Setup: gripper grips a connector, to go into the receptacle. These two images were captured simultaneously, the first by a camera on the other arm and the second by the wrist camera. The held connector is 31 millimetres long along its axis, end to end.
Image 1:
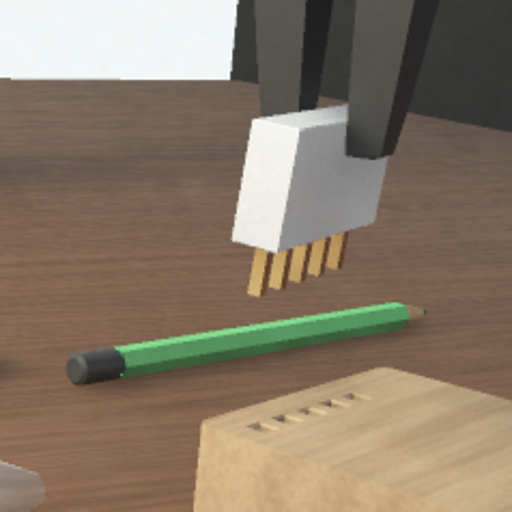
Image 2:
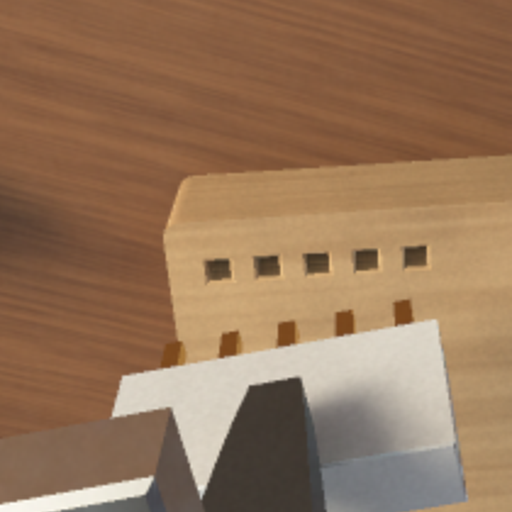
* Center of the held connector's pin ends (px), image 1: x=296, y=280
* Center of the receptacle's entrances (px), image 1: x=311, y=411
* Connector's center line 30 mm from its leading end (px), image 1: x=327, y=122
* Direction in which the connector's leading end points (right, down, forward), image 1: [-0.11, 0.94, 0.33]
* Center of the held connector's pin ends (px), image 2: x=288, y=328
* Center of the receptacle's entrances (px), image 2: x=317, y=264
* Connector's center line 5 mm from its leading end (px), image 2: x=287, y=351
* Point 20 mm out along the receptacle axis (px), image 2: x=315, y=333
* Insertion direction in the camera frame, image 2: [-0.03, -0.34, 0.94]
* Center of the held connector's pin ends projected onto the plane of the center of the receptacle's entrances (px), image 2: x=295, y=241
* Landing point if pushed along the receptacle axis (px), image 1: x=282, y=408

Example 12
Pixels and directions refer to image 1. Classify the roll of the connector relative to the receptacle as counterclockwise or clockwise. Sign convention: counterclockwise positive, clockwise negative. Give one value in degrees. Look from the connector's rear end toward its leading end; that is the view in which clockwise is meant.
8.0

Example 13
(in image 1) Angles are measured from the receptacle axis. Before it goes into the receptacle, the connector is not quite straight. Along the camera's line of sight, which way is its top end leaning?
Toward the camera

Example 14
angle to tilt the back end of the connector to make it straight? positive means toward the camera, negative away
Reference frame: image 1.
-2.7°

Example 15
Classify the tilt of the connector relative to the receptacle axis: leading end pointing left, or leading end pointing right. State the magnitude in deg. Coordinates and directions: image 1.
Left, 4.3°

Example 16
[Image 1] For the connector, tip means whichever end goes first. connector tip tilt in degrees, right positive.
-4.3
